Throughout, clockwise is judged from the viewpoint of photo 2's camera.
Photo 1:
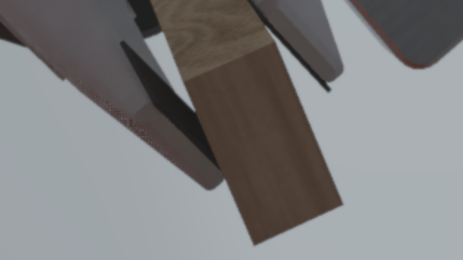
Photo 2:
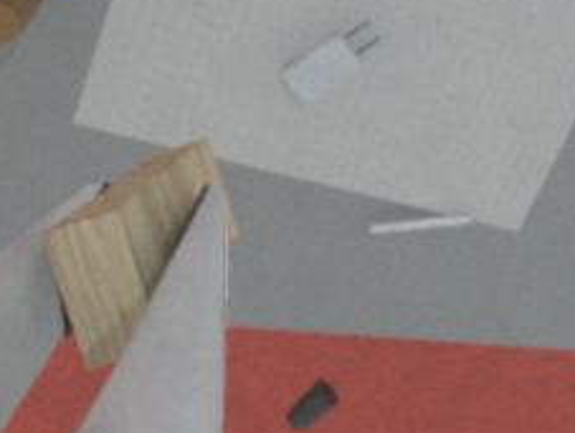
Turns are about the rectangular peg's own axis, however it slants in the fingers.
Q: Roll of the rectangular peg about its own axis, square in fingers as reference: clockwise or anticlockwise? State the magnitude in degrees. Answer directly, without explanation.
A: anticlockwise, 19°

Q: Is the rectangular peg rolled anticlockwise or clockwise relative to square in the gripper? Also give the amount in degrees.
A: anticlockwise, 19°

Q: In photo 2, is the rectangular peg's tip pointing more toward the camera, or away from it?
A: away
